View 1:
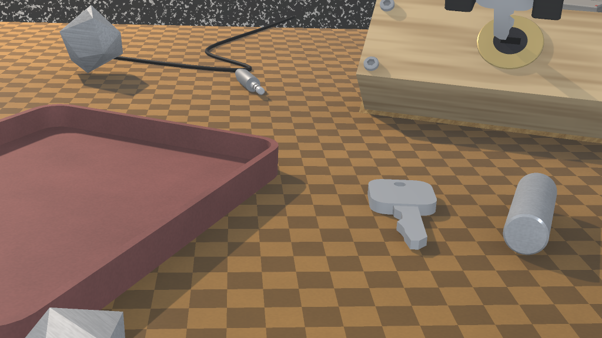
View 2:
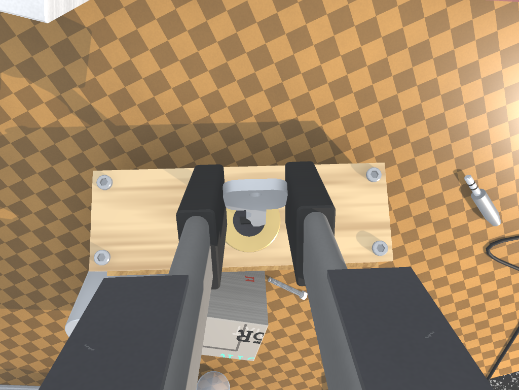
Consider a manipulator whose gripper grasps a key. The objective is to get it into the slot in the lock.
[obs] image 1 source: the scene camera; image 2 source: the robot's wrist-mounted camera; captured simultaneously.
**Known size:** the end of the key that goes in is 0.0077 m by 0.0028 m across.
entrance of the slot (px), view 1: [510, 40]
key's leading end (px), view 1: [503, 36]
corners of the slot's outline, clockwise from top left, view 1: [500, 36], [521, 38], [519, 44], [499, 42]
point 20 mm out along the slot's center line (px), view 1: [512, 9]
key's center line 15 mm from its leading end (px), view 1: [504, 18]
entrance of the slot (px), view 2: [249, 220]
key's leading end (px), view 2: [256, 223]
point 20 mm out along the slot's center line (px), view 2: [248, 214]
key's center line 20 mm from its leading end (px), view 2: [255, 209]
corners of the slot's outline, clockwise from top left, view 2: [239, 216], [258, 216], [259, 223], [239, 224]
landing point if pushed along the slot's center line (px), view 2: [256, 223]
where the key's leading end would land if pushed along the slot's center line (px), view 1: [503, 37]
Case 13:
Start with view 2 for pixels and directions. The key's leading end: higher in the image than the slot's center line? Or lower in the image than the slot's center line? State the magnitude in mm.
1.3 mm lower
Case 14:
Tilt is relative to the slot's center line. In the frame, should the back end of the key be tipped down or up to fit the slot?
down
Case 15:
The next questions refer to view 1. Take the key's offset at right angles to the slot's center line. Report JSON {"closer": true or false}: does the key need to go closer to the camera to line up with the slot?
{"closer": true}
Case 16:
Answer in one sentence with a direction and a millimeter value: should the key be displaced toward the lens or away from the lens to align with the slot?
It should be displaced 1.7 mm toward the lens.
